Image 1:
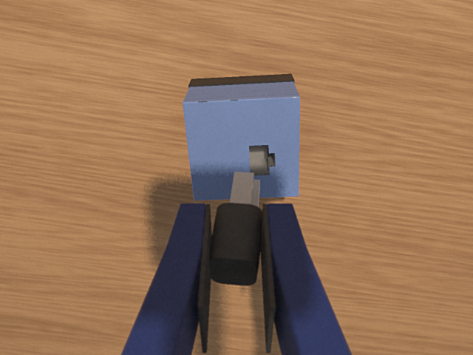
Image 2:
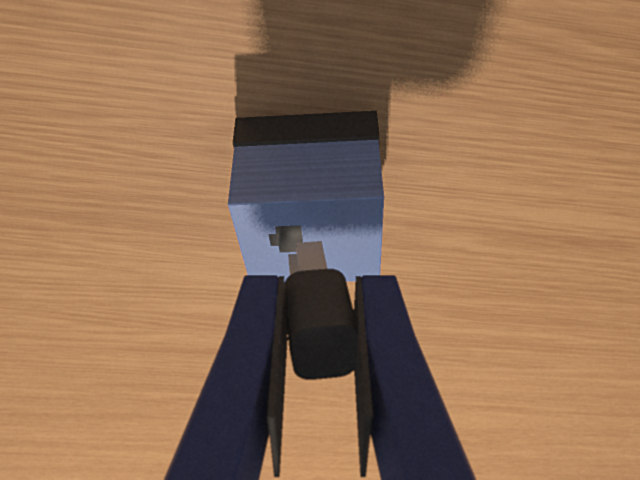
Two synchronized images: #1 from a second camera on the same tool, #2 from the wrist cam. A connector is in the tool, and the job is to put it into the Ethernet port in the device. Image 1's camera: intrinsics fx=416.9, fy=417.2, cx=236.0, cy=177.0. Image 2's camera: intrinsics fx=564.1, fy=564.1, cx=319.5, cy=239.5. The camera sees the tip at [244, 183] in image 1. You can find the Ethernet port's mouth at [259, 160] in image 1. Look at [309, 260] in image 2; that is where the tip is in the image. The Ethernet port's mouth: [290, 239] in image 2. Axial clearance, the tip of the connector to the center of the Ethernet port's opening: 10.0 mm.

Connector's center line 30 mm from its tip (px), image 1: [234, 257]
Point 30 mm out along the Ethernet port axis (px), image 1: [263, 201]
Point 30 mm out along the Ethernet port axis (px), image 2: [287, 336]
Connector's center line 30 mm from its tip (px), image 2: [322, 337]
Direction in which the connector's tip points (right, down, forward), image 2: [-0.11, -0.53, 0.84]
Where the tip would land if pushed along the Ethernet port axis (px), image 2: [309, 230]
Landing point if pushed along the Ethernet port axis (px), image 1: [244, 170]

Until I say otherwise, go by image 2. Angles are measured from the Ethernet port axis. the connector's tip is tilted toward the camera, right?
no

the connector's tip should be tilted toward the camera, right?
yes

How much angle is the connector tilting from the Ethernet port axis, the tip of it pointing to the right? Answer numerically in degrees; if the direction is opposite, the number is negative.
-5

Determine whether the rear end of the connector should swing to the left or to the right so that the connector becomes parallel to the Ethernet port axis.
Left

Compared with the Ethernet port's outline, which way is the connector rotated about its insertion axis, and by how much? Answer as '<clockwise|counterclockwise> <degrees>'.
clockwise 3

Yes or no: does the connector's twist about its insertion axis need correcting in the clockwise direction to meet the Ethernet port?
No

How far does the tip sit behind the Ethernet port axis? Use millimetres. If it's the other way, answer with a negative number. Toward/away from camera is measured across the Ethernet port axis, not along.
-4.3

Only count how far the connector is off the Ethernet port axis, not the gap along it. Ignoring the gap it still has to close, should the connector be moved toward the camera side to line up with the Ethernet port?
No

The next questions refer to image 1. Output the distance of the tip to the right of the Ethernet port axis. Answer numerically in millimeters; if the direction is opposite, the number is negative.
-5.7

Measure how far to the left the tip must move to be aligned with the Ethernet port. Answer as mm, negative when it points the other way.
-5.7
